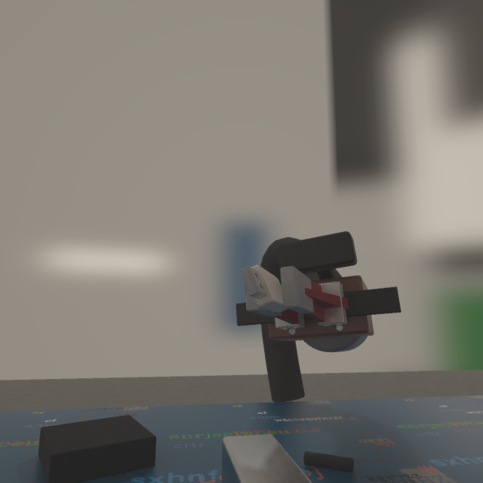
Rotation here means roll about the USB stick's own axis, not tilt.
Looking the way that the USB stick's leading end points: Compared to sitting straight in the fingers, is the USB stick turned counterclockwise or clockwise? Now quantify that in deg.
clockwise, 19.2°
